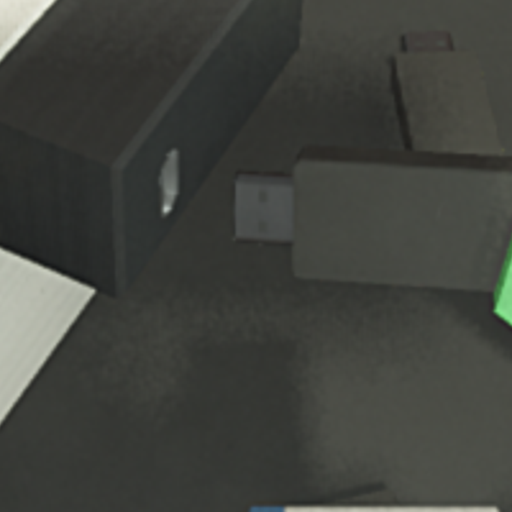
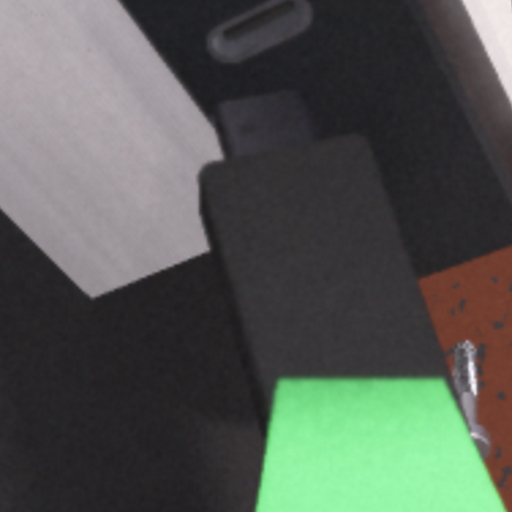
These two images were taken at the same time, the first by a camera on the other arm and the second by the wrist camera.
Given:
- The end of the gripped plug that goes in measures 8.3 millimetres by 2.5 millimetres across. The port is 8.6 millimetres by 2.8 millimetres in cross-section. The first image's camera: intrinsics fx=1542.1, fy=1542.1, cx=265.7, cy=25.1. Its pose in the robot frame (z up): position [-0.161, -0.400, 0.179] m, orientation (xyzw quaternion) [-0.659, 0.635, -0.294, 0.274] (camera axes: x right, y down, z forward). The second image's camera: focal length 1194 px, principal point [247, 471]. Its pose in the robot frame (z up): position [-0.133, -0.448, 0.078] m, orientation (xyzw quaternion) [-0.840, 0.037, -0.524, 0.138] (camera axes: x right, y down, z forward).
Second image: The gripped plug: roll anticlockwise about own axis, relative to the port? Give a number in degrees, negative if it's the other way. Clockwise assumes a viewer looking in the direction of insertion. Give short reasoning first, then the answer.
Across its leading end, its midline runs from [210, 112] to [305, 94]
Matched to the port, that would run from [216, 126] to [300, 78]
So it's rolled about 30° clockwise
Final answer: -30
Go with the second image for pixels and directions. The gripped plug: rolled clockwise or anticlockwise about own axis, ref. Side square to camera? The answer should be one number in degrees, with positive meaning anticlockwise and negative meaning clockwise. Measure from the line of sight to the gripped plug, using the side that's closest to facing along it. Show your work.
Across its leading end, its midline runs from [210, 112] to [305, 94]
Square to the camera, that would run from [211, 119] to [304, 86]
So it's rolled about 13° clockwise
Final answer: -13
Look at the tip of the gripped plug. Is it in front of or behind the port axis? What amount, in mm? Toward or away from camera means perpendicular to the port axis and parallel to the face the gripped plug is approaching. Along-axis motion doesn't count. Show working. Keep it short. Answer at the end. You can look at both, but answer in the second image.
The second image: leading end at [258, 103], port at [258, 29]
The first image: leading end at [235, 206], port at [169, 183]
Let g be the gap along the axis, d the offset away from the second image's camera, and s the offset to the right in the second image
s ≈ -0.1 mm
In the second image it looks 5.8 mm out along the axis: 0.59 g + 0.81 d = 5.8
In the first image it looks 7.9 mm out along the axis: 0.95 g + 0.29 d - 0.13 s = 7.9
Solving: g = 7.9 mm, d = 1.4 mm
Final answer: Behind, 1.4 mm
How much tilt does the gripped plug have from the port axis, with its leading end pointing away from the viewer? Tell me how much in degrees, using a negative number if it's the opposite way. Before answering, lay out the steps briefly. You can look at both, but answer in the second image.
If it were straight, the gripped plug would be seen about 40° from end-on
It's seen about 53° from end-on
Its rear end leans 53 - 40 = 13° away from the viewer, so its leading end points toward the viewer
Final answer: -13
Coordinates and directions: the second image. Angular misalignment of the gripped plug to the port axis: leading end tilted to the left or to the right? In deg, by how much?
Left, 14°
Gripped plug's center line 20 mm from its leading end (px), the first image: [413, 217]
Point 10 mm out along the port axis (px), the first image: [247, 215]
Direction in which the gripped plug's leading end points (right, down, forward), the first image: [-0.98, -0.04, 0.17]
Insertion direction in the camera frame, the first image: [-0.90, -0.32, 0.30]
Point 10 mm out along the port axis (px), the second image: [259, 106]
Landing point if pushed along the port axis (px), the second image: [257, 42]
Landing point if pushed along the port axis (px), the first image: [173, 181]
